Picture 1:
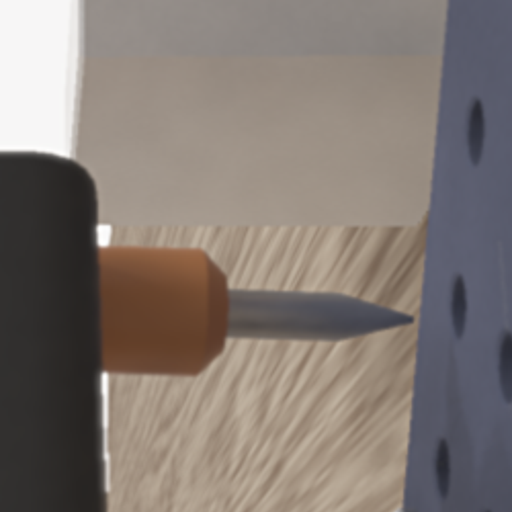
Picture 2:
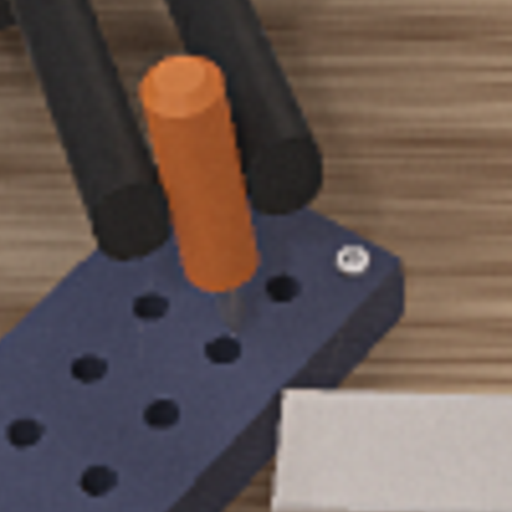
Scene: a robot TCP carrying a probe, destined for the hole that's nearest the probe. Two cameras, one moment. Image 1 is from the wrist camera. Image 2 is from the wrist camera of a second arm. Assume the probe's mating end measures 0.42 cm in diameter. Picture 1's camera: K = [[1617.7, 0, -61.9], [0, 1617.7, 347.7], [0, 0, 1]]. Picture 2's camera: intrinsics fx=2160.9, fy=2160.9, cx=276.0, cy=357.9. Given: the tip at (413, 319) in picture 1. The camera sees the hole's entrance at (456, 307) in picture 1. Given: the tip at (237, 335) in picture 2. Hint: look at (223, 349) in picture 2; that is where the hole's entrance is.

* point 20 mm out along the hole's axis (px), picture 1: (212, 306)
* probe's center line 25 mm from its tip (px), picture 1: (115, 309)
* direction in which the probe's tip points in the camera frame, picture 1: [1.00, 0.03, -0.02]
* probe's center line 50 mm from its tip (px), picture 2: (187, 112)
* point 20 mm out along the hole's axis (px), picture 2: (210, 266)
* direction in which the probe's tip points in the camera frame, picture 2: [0.12, 0.58, 0.81]
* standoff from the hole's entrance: 3 mm
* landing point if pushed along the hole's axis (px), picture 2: (239, 347)
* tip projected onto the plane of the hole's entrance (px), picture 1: (449, 319)
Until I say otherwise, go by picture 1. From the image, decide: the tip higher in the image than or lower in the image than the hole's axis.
lower
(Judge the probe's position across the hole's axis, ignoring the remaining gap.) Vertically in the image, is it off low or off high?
Low
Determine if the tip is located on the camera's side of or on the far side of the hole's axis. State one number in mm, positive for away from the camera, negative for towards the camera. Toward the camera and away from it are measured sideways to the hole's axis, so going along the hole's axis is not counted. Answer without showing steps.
+2
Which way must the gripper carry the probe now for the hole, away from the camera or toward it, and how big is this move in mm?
Toward the camera, 2 mm.
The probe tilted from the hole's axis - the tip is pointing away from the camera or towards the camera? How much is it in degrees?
away, 2°
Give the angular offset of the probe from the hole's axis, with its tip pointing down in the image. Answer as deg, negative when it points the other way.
+2
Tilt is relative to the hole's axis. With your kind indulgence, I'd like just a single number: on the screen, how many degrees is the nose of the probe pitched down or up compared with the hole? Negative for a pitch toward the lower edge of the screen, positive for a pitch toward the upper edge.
-2°
